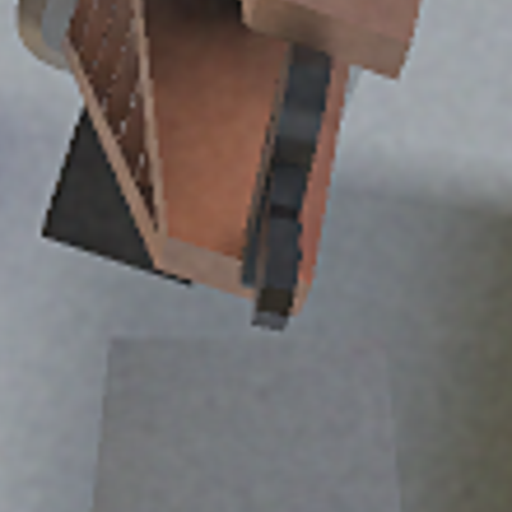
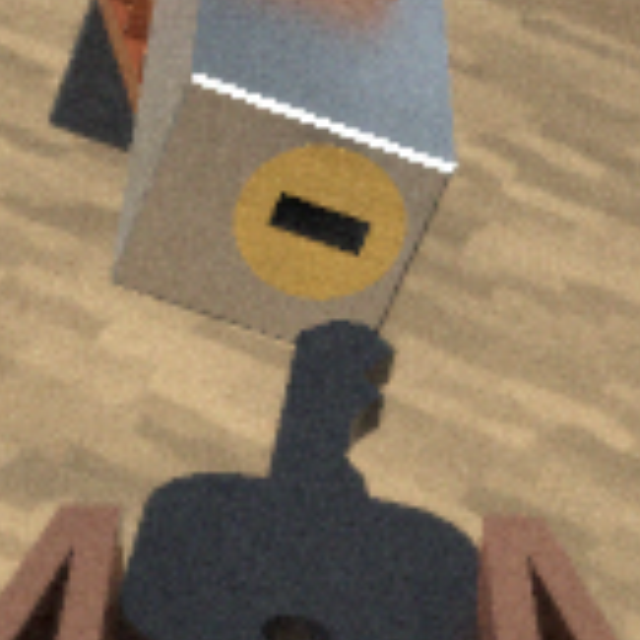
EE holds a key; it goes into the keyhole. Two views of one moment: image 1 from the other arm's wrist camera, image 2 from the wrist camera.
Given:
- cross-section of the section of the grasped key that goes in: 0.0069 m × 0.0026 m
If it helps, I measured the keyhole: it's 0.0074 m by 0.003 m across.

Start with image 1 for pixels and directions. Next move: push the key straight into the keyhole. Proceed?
Not yet. Swing the key's rear end 6° toward the viewer, pivoting on its tip. Turn it 12° clockwise, as seen from its rear end. Move the key 1 mm to the left and 2 mm away from the viewer. Then push it straight in.
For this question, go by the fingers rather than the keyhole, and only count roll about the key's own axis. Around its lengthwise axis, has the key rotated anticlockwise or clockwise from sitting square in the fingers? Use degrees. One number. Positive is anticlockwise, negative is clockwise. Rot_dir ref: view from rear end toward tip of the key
-8
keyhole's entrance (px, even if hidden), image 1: x=267, y=434
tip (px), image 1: x=276, y=301
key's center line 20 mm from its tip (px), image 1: x=281, y=213
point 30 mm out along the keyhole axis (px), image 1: x=264, y=249
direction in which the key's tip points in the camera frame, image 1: [-0.04, 0.51, -0.86]
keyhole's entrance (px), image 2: x=319, y=223
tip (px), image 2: x=348, y=337
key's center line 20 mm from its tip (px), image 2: x=323, y=480
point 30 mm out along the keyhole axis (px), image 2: x=315, y=440
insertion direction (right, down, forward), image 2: [0.03, -0.57, 0.82]
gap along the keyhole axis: 17 mm
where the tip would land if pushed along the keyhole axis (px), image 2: x=348, y=224
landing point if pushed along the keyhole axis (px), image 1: x=278, y=409
